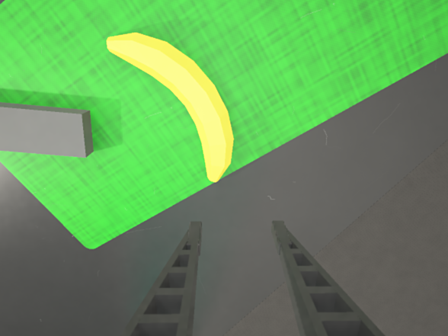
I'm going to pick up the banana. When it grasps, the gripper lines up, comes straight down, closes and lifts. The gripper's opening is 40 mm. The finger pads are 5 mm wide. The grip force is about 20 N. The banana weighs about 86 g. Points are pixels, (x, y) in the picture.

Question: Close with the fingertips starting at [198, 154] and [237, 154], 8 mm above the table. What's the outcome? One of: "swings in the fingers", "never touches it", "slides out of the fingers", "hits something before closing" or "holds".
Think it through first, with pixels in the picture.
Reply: Way in: clear.
The fingers overlap it by 16 mm from their tips.
Width at the pads: 27 mm
Once gripped, the pads press on it about 5° from head-on.
Weight: about 86 g
Center of mass: [191, 101], 60 mm horizontally from the middle of where it's gripped
The pads can hold that.
Answer: holds
